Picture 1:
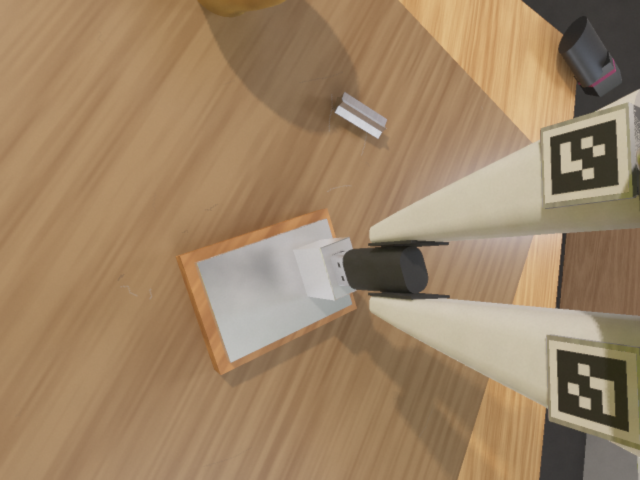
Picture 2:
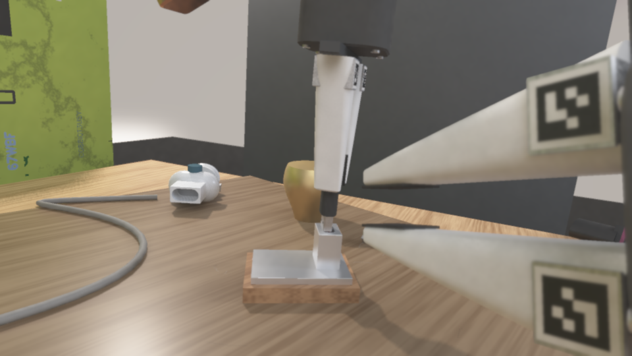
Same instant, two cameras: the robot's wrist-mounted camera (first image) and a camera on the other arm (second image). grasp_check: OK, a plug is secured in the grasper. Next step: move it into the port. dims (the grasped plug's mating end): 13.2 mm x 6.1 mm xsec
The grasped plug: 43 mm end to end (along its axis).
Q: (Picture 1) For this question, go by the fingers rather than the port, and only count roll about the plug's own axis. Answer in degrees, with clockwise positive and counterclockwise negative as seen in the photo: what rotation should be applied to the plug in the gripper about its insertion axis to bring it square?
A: +20.0°
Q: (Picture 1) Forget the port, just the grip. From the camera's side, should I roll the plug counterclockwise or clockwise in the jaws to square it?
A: clockwise
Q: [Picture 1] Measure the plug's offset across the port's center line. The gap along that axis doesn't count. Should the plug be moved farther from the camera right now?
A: Yes
